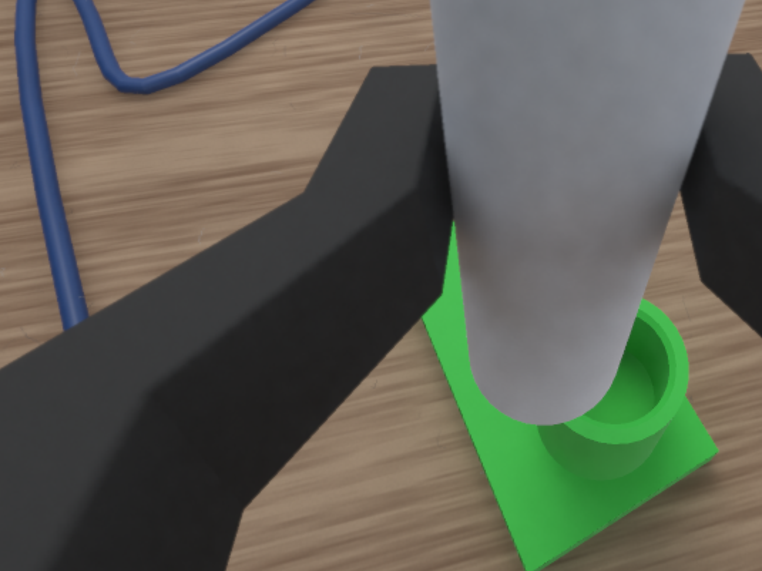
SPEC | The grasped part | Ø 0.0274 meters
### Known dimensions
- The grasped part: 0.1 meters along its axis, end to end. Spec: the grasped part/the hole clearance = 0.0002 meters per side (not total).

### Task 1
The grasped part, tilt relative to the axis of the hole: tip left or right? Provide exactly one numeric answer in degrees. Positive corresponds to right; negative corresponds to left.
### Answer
-1
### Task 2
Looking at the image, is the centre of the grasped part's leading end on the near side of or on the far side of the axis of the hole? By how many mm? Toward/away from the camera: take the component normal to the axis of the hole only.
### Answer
Near side, 14.3 mm
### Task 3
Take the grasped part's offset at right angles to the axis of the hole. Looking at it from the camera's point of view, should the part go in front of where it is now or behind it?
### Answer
behind
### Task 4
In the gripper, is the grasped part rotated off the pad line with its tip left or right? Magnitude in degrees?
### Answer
Left, 5°
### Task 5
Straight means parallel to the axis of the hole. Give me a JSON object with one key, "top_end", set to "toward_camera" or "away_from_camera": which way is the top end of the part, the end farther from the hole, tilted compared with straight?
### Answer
{"top_end": "away_from_camera"}
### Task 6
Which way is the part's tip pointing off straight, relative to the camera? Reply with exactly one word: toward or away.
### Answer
toward
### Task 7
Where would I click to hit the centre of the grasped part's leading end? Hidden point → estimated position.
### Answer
[544, 350]
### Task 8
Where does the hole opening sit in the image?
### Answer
[613, 361]
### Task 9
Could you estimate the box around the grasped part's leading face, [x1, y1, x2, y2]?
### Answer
[480, 292, 606, 416]
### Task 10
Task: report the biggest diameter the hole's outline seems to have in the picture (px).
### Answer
117 px
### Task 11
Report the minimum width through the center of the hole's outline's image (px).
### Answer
111 px
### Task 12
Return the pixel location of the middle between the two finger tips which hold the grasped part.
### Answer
[565, 115]
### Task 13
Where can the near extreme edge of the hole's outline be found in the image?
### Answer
[603, 421]
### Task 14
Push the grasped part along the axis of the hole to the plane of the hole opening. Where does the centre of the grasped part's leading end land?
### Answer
[540, 409]
